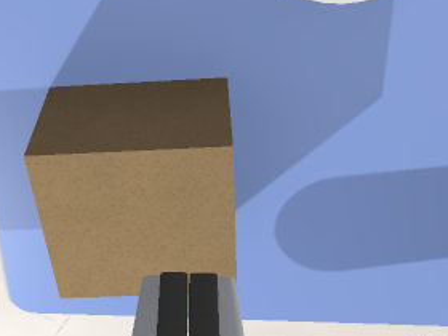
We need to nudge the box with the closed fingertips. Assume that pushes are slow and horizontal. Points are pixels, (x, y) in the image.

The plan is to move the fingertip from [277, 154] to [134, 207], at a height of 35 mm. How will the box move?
It slides along with almost no turn.
